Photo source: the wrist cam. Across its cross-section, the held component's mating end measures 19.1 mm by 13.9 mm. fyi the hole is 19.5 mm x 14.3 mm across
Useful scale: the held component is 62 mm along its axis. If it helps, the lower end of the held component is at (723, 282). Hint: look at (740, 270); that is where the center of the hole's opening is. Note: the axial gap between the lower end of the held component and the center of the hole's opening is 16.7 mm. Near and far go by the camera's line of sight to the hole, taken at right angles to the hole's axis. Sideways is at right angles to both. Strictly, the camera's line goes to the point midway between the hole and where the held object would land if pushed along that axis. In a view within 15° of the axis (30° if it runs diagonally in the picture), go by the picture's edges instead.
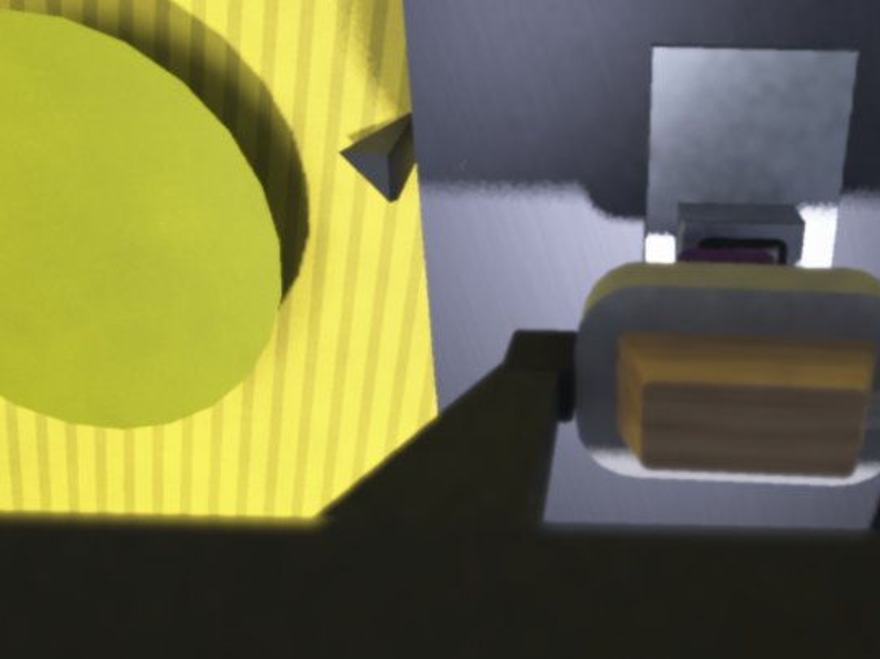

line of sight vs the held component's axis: 18.2°
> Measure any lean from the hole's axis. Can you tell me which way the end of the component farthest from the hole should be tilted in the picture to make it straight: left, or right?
Right
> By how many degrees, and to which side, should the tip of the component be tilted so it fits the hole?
2.0° to the left
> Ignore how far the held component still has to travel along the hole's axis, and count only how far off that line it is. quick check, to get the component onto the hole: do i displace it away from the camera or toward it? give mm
away from the camera, 4.4 mm
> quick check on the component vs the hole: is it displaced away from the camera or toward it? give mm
toward the camera, 4.4 mm
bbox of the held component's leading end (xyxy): [676, 248, 773, 315]
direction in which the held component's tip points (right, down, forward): [0.05, -0.42, 0.91]
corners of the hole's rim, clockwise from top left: (697, 236), (789, 238), (782, 302), (693, 300)
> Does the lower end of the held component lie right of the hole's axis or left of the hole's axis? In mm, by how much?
left, 4.1 mm
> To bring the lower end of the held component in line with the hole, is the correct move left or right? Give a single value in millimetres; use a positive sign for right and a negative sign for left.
4.1
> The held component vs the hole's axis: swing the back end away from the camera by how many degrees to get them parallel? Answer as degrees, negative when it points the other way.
1.1
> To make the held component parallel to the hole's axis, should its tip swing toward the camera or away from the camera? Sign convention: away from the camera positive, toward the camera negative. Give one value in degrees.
-1.1
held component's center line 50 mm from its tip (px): (743, 390)
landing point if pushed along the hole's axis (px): (716, 258)
